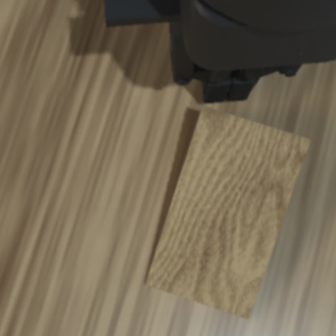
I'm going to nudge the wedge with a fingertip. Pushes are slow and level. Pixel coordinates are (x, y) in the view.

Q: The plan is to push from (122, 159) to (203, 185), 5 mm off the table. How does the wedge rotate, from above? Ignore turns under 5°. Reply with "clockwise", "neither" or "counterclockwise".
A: neither
